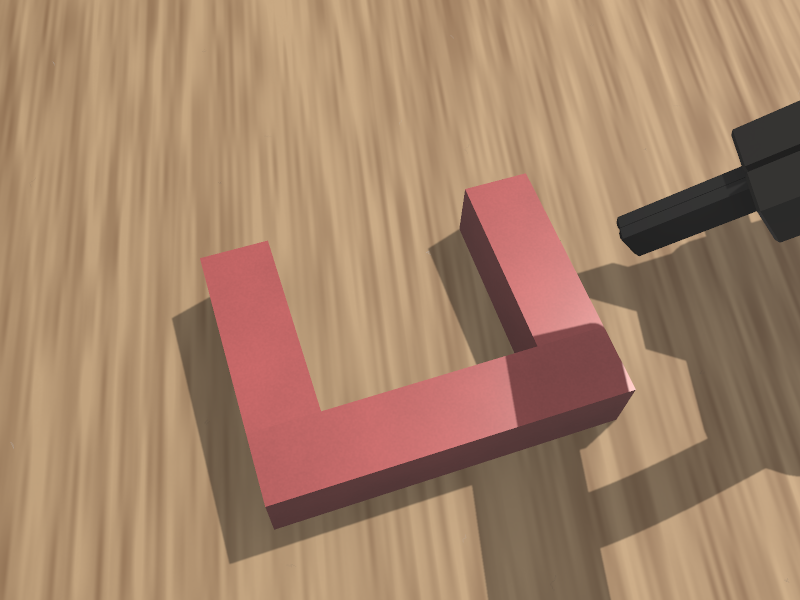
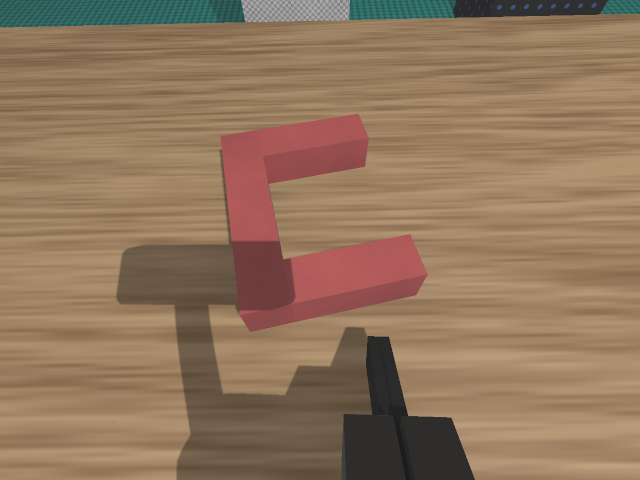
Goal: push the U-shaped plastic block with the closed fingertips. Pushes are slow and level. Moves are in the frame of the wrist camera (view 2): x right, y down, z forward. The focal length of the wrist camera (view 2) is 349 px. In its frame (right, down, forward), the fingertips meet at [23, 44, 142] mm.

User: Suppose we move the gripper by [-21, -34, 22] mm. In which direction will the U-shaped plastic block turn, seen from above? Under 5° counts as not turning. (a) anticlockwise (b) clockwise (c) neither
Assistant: c
